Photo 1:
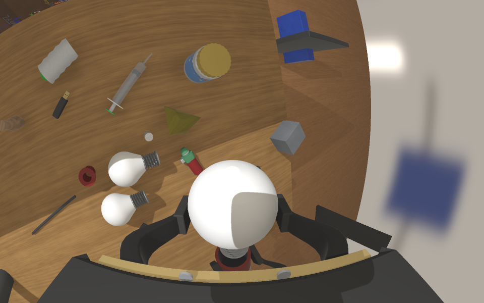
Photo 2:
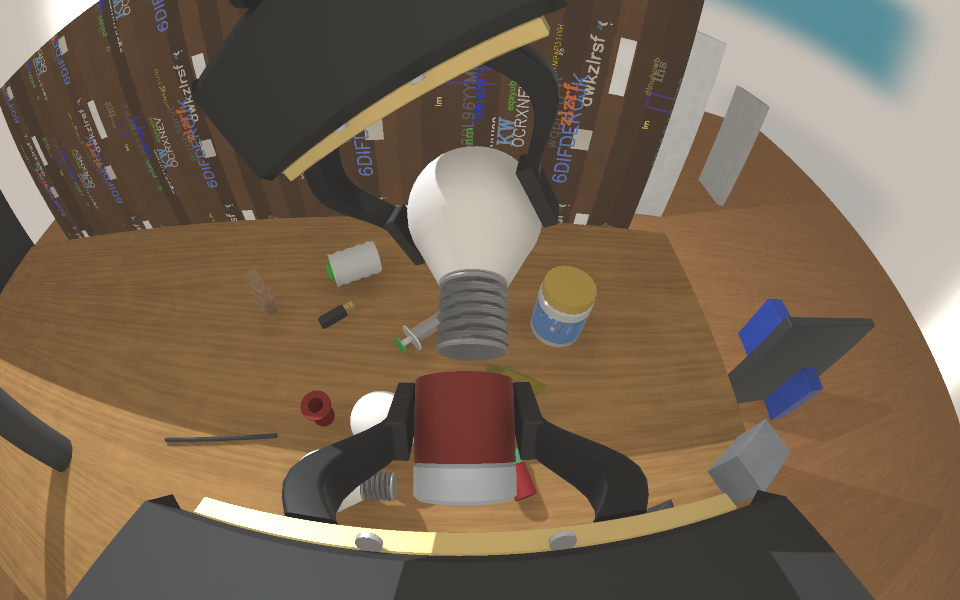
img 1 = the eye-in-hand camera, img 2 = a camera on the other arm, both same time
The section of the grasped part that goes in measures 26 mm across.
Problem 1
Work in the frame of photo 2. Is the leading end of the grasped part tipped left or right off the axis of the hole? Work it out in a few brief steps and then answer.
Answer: Leading end at (472, 353)
50 mm back along its center line: (474, 230)
If it were straight, that would be at (470, 233)
The difference has a component of 3.7 px right
At about 2.48 px/mm, that's 3.7 / 2.48 = 1.5 mm
Its back end leans asin(1.5 / 50) = 2° that way, so its leading end points left
Answer: left
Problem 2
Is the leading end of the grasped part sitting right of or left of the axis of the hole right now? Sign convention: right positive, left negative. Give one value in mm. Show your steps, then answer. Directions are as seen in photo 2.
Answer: Leading end at (472, 353), hole at (464, 382)
Gap along the axis ≈ 10.7 mm
Pushed straight in, it lands at (472, 383)
Its miss has a component of 8.5 px right
Scale that way ≈ 2.97 px/mm
Offset = 8.5 / 2.97 = 2.9 mm
Answer: +2.9
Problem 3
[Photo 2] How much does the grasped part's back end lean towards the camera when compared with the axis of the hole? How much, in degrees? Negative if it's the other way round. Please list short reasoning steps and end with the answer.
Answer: Leading end at (472, 353)
50 mm back along its center line: (474, 230)
If it were straight, that would be at (470, 233)
The difference has a component of 3.0 px closer to the camera
At about 1.43 px/mm, that's 3.0 / 1.43 = 2.1 mm
Its back end leans asin(2.1 / 50) = 2° that way, so its leading end points farther from the camera
Answer: +2
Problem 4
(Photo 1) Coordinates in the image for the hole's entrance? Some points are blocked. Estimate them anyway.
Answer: (232, 253)
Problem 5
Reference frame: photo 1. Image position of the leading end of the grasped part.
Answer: (233, 246)
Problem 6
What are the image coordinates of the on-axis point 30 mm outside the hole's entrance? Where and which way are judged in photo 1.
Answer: (230, 238)
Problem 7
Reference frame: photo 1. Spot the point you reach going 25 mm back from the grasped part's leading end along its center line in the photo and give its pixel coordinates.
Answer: (233, 232)
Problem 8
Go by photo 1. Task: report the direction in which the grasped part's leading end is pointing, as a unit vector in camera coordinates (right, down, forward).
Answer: [-0.01, 0.82, 0.57]
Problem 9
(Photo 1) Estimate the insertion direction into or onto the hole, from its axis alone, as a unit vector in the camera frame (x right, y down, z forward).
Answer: [0.04, 0.83, 0.56]
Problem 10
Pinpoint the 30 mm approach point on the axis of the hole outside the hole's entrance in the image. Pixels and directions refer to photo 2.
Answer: (463, 301)
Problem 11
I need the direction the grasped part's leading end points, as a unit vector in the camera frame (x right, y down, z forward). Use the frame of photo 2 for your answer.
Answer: [-0.02, 0.93, -0.38]
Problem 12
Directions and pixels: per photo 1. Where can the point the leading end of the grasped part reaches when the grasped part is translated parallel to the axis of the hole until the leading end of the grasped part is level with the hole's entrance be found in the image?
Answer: (234, 251)
